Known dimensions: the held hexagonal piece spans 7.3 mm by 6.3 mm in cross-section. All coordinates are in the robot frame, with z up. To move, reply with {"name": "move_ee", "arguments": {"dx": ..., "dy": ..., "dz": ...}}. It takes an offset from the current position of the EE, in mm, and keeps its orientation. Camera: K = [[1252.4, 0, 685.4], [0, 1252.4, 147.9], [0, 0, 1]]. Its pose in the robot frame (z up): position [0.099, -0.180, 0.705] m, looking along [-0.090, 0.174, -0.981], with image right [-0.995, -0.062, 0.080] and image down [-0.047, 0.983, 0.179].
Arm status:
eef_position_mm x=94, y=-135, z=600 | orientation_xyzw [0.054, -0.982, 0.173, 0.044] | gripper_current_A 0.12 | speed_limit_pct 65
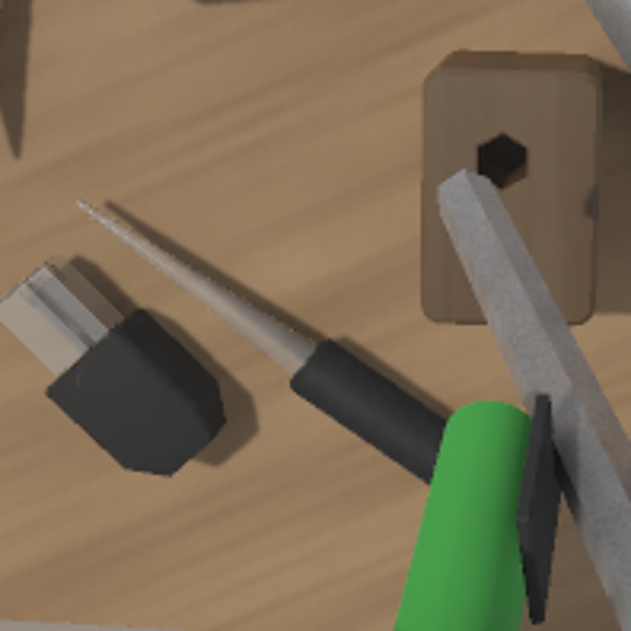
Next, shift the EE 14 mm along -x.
{"name": "move_ee", "arguments": {"dx": -14, "dy": 0, "dz": 0}}
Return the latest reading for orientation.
[0.054, -0.982, 0.173, 0.044]
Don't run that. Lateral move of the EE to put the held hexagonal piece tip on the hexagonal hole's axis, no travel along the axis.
{"name": "move_ee", "arguments": {"dx": -3, "dy": 2, "dz": 0}}
